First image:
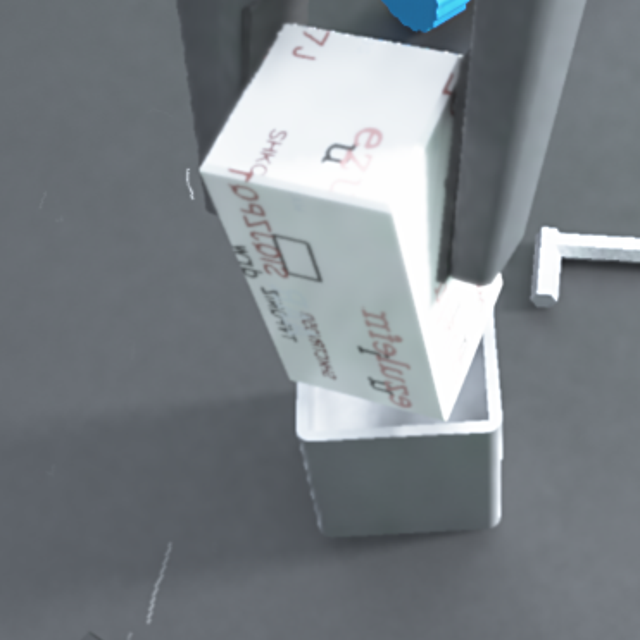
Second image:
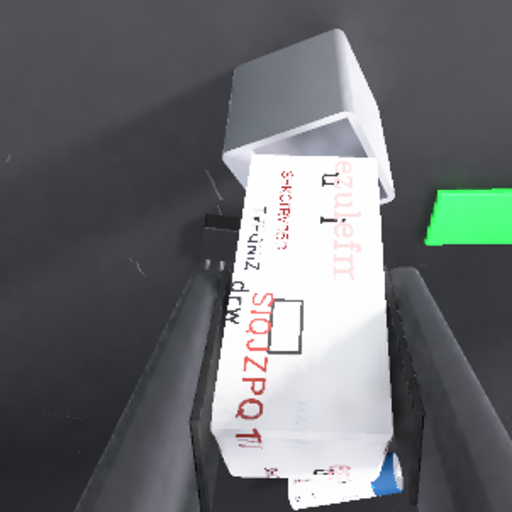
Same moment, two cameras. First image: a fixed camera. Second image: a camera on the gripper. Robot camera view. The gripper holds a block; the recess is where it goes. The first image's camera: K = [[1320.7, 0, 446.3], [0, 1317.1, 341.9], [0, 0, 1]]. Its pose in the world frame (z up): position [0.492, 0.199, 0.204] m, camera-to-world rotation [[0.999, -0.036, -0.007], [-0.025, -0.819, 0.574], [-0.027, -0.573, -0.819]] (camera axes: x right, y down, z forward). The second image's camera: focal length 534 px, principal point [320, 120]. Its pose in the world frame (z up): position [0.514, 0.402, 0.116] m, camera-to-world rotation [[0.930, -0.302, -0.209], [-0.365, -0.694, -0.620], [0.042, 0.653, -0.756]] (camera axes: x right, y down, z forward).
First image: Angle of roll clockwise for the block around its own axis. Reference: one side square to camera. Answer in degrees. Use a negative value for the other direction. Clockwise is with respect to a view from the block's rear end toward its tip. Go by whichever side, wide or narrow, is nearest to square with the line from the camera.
+34
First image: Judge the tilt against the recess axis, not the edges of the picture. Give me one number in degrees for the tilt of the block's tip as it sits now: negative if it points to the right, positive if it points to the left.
-6°
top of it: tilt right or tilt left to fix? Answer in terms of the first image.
right
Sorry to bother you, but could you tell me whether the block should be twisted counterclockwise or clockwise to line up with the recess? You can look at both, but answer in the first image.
Counterclockwise
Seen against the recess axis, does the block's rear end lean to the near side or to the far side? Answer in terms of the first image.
near side
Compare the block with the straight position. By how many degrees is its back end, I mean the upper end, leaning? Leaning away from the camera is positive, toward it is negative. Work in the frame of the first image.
-2°
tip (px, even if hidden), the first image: [397, 334]
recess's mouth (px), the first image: [396, 351]
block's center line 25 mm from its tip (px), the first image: [371, 238]
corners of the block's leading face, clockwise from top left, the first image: [356, 257], [495, 290], [443, 417], [298, 379]
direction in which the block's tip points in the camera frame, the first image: [0.12, 0.53, 0.84]
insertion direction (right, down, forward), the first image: [0.03, 0.57, 0.82]
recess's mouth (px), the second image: [312, 178]
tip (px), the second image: [314, 191]
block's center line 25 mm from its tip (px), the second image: [309, 297]
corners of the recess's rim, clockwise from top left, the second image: [229, 157], [347, 117], [388, 197], [283, 228]
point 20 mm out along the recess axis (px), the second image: [315, 251]
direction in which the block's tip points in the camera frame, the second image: [0.03, -0.71, 0.70]
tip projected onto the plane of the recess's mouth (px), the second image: [313, 177]
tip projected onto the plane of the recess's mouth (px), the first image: [399, 350]
